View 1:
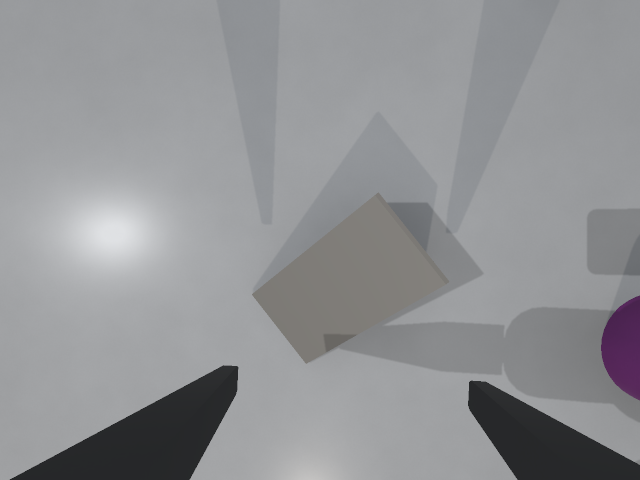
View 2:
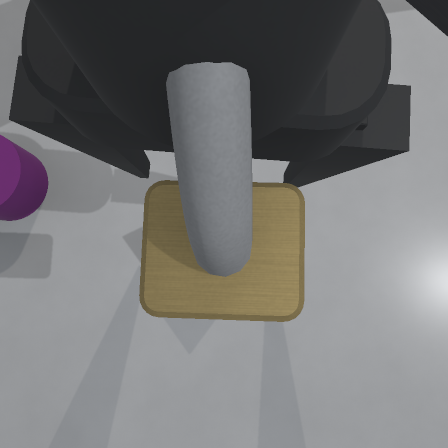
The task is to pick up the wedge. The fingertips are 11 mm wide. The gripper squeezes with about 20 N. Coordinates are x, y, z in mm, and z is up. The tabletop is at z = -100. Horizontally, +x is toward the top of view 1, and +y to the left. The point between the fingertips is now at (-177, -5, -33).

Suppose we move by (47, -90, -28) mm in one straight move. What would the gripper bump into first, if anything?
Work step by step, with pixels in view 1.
Path of the gripper's tip: (351, 385) to (546, 262)
Height above the table: 67 mm to 39 mm
After 87 mm, a finger hits the wedge at (416, 265).
Answer: The wedge
